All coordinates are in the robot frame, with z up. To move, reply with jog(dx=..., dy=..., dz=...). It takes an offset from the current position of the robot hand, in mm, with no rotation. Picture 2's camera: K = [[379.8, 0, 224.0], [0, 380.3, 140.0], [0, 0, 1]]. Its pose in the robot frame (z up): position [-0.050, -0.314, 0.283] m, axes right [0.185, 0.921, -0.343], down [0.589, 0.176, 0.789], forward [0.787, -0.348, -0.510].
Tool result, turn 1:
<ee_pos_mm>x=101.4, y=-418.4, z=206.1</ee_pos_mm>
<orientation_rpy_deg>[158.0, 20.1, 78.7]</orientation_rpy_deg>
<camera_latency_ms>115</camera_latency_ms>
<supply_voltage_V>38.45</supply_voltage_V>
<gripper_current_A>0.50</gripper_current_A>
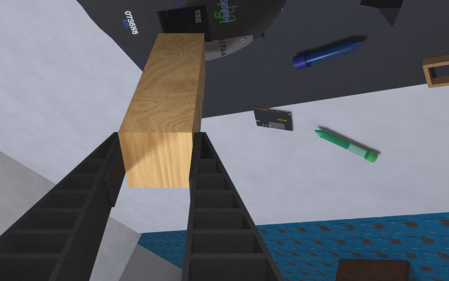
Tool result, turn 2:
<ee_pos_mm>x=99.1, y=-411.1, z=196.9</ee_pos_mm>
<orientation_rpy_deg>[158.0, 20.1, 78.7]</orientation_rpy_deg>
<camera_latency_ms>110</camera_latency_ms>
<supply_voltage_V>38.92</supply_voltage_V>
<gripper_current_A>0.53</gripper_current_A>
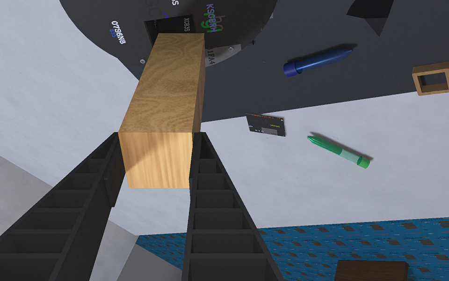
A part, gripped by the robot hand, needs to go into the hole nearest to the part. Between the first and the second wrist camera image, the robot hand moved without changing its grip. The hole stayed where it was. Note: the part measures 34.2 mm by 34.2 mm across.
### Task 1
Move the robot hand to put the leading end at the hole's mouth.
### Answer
jog(dx=-11.6, dy=-6.9, dz=-5.4)
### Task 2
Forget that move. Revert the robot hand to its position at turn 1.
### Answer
jog(dx=2.3, dy=-7.3, dz=9.2)
